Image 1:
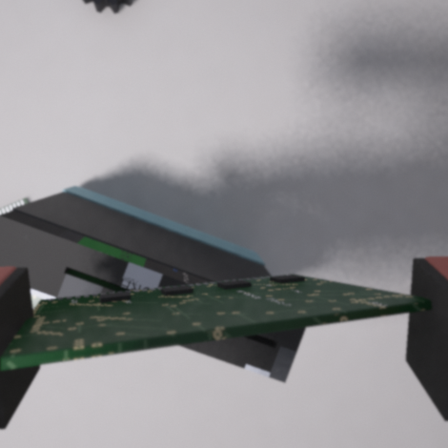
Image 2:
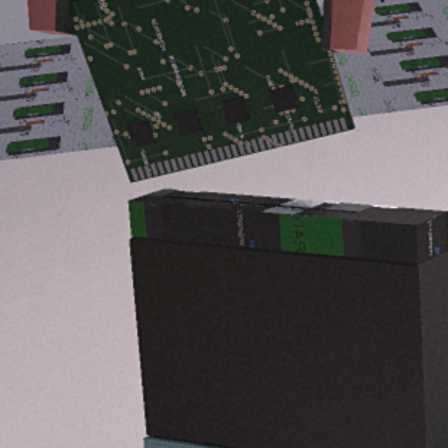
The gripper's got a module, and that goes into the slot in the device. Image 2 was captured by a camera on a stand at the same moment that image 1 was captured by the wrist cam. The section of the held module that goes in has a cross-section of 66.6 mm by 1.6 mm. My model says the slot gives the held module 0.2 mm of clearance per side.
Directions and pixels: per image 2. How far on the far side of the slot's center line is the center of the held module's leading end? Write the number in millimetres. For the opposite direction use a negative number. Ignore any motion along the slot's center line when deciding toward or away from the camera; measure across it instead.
-10.1

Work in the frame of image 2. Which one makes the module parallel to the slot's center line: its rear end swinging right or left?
Right

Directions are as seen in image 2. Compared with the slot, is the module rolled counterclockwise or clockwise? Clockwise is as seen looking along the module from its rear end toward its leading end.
Counterclockwise

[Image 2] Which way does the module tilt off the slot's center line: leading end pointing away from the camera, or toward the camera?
Away

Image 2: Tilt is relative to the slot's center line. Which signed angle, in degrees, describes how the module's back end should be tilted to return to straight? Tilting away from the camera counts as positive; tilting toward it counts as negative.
+7°
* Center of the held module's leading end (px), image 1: (176, 288)
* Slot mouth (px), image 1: (172, 308)
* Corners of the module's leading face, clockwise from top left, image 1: (46, 298), (288, 274), (289, 280), (46, 305)
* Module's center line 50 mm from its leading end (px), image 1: (242, 325)
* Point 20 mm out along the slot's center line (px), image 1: (171, 336)
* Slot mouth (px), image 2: (258, 204)
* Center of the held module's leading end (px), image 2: (241, 155)
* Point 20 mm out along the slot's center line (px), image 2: (254, 134)
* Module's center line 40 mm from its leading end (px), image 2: (196, 19)
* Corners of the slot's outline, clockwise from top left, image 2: (163, 197), (167, 195), (358, 211), (354, 213)
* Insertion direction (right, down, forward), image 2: [0.04, 0.93, 0.36]
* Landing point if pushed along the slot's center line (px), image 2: (245, 212)
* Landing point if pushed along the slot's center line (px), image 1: (177, 272)
